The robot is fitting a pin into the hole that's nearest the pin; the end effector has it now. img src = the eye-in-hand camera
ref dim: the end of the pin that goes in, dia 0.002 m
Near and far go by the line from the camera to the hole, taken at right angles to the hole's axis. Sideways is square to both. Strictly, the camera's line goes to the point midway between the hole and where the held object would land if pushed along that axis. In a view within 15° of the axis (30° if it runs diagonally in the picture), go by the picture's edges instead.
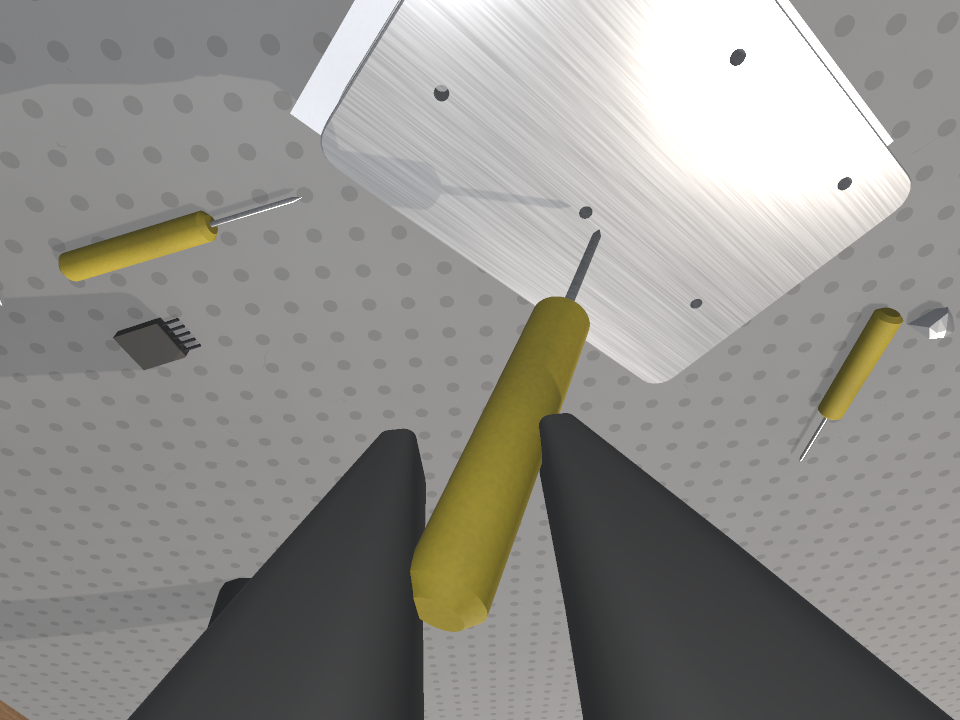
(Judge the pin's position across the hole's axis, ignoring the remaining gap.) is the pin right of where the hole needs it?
yes

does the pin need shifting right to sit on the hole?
no

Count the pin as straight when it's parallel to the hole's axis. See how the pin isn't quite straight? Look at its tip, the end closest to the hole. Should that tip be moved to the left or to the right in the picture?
Left

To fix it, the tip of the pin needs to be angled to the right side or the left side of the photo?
It needs to be angled to the left side.
